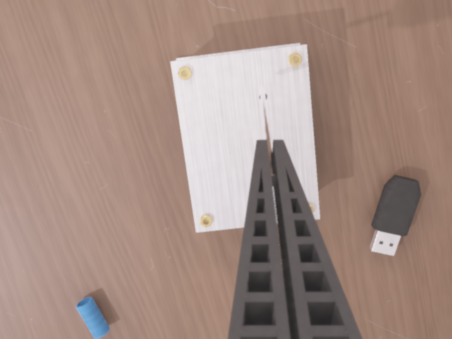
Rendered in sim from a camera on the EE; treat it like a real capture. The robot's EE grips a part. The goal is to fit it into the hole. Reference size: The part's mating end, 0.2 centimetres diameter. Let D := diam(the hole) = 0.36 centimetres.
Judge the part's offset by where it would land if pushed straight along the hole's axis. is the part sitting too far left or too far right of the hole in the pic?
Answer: too far left

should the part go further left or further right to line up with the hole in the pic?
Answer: further right

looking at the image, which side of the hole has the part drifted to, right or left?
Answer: left

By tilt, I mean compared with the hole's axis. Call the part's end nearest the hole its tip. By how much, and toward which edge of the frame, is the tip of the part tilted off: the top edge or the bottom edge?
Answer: 22° toward the top edge

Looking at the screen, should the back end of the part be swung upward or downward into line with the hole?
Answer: upward

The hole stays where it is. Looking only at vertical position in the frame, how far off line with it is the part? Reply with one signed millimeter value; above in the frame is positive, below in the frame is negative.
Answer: +5.3 mm
